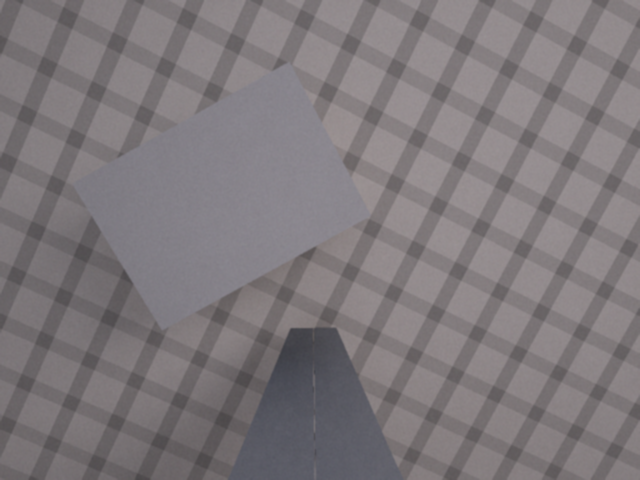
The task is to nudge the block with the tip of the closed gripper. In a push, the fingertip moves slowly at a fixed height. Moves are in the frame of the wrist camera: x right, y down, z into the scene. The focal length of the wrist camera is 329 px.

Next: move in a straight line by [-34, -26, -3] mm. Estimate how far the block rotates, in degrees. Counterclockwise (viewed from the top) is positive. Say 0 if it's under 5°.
-27

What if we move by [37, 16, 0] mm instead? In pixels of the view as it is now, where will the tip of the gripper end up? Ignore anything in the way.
[426, 386]
